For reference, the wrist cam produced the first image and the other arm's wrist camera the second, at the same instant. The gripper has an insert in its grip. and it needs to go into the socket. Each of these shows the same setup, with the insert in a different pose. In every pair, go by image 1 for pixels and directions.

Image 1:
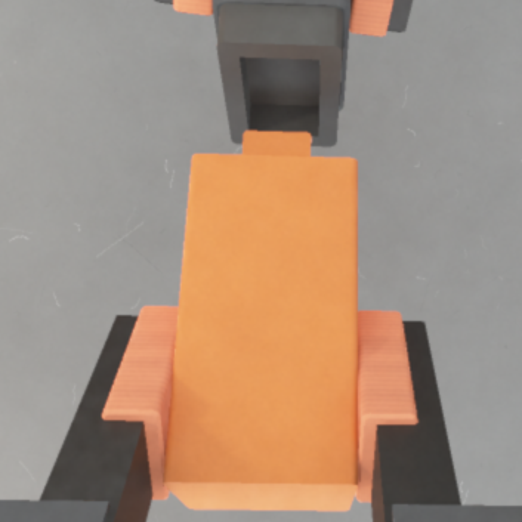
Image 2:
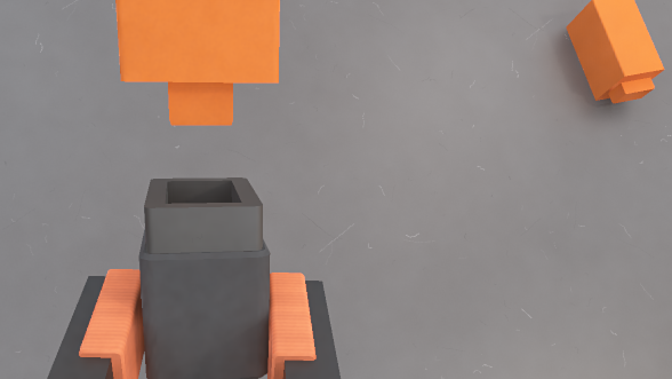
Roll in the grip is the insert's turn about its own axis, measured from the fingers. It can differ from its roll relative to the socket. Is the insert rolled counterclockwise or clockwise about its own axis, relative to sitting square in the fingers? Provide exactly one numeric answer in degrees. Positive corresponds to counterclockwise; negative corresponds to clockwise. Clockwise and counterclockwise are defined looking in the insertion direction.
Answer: 0
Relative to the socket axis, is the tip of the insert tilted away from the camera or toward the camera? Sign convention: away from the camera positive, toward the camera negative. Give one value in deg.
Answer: 0
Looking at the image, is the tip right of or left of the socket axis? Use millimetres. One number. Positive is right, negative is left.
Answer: 0
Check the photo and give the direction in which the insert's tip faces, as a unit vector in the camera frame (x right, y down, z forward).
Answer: [0.01, -0.93, 0.37]

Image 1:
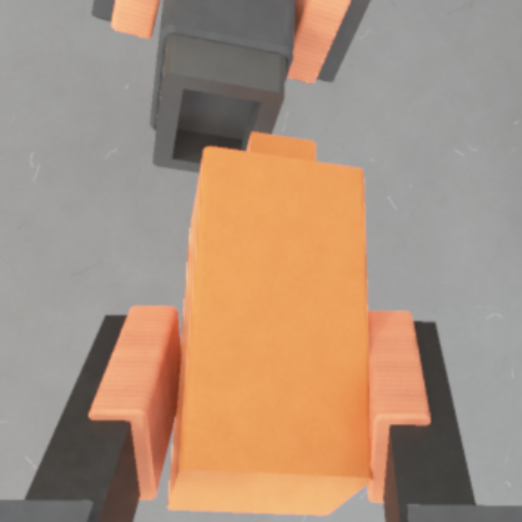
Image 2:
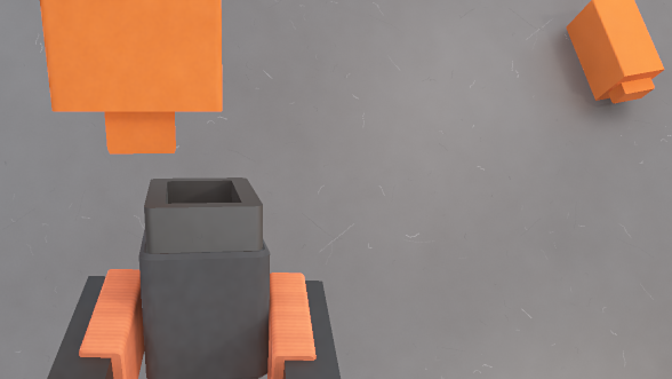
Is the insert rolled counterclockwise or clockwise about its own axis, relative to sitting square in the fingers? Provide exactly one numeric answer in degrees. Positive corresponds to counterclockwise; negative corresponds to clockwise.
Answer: -12
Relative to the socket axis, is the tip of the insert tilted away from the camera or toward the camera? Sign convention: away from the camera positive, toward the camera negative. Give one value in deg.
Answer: 3
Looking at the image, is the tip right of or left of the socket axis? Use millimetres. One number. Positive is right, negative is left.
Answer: 12
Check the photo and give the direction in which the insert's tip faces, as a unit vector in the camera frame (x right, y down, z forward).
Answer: [-0.01, -0.90, 0.43]

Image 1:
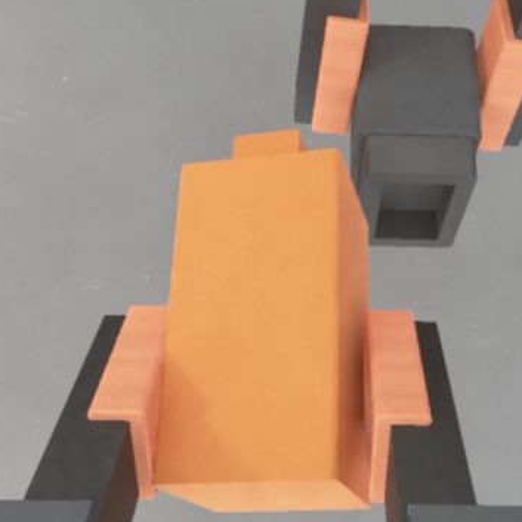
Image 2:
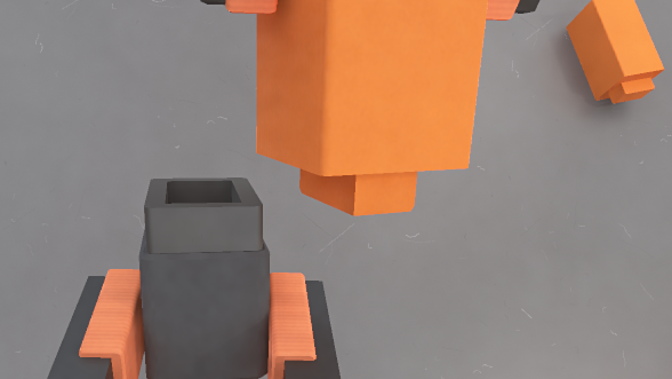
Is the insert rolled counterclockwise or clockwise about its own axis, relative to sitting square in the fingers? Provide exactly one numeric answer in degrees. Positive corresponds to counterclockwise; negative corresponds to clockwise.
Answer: 14
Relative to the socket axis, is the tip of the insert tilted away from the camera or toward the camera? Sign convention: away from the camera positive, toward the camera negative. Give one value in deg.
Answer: 0
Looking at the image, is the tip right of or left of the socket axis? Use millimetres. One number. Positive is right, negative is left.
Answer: -27
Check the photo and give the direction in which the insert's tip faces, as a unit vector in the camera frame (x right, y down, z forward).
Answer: [0.00, -0.92, 0.38]
